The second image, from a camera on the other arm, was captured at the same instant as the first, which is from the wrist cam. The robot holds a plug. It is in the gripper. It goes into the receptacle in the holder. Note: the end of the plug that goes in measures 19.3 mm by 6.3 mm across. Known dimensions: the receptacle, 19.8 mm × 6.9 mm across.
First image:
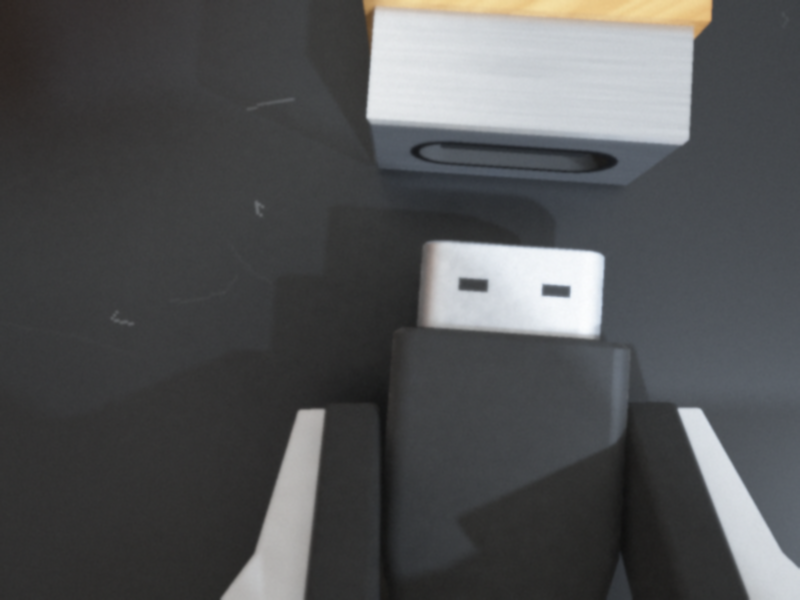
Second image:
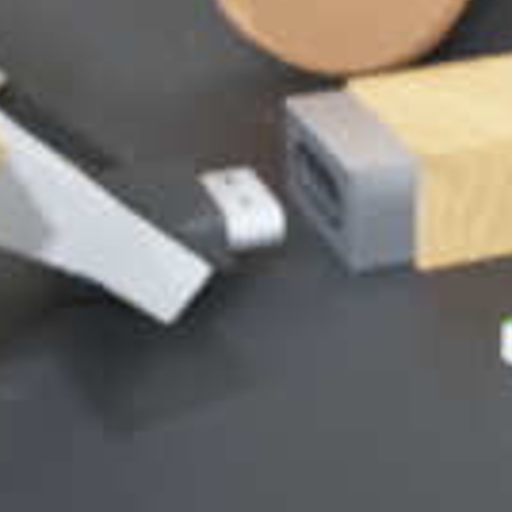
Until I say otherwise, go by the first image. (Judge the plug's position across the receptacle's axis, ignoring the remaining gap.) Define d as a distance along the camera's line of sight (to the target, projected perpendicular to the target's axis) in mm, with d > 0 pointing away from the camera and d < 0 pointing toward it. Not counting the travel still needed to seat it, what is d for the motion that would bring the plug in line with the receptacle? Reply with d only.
-2
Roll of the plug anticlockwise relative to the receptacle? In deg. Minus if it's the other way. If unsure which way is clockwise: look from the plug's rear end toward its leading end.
0
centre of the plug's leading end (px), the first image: (512, 249)
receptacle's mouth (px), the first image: (512, 157)
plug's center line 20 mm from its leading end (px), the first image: (500, 437)
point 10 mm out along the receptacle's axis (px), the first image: (507, 251)
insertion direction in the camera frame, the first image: [0.07, -1.00, 0.06]
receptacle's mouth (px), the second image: (317, 183)
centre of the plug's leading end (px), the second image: (263, 204)
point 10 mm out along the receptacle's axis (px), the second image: (259, 193)
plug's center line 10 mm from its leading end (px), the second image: (203, 215)
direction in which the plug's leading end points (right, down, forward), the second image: [0.93, -0.21, 0.29]
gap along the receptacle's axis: 10 mm
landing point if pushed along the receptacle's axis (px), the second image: (319, 195)
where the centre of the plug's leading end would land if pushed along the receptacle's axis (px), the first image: (518, 162)
